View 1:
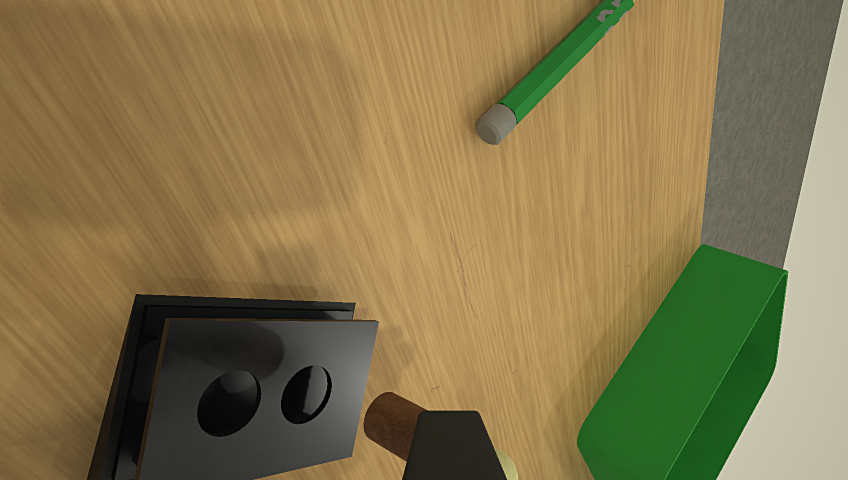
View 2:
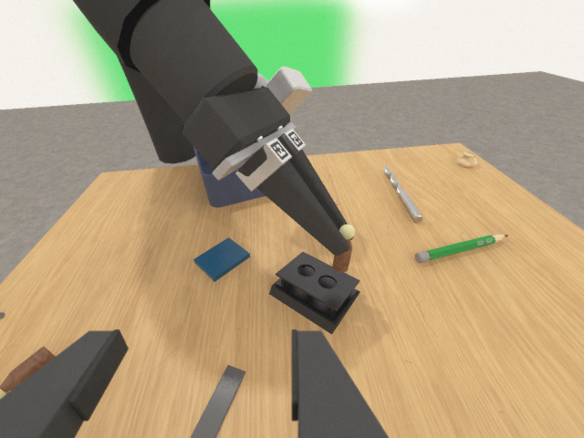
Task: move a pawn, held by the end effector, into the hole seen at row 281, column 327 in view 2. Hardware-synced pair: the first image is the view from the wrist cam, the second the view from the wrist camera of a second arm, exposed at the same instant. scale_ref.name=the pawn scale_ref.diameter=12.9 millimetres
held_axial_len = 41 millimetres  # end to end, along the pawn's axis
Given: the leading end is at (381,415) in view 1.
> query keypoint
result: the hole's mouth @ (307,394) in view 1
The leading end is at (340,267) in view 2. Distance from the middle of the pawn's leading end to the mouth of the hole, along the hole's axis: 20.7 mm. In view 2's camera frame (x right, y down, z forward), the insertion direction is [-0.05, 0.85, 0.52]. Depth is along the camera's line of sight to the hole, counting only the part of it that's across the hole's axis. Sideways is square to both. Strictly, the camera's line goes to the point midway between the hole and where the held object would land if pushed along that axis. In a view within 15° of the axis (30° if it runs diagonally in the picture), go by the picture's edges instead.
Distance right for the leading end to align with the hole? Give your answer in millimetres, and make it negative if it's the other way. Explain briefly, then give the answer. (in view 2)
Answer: Leading end at (340,267), hole at (327,281)
Gap along the axis ≈ 20.7 mm
Pushed straight in, it lands at (336,285)
Its miss has a component of 9.8 px right
Scale that way ≈ 1.17 px/mm
Offset = 9.8 / 1.17 = 8.4 mm
Answer: -8.4
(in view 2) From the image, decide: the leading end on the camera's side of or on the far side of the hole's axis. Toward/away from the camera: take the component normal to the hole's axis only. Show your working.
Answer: View 2: leading end at (340,267), hole at (327,281)
View 1: leading end at (381,415), hole at (307,394)
Let g be the gap along the axis, d the offset away from view 2's camera, and s the offset to the right in view 2
s ≈ 8.4 mm
In view 2 it looks 13.4 mm out along the axis: 0.73 g + 0.68 d - 0.02 s = 13.4
In view 1 it looks 19.2 mm out along the axis: 0.68 g - 0.58 d + 0.46 s = 19.2
Solving: g = 20.7 mm, d = -2.2 mm
Answer: camera's side
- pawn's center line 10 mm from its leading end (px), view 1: (408,430)
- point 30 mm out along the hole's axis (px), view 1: (380,438)
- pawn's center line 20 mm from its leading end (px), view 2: (343,248)
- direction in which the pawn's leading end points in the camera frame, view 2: [-0.05, 0.85, 0.52]
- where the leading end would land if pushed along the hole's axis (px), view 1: (332,388)
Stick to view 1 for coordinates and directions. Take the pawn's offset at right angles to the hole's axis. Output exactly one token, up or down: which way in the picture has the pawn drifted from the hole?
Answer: up
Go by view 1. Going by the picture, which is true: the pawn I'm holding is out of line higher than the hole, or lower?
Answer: higher
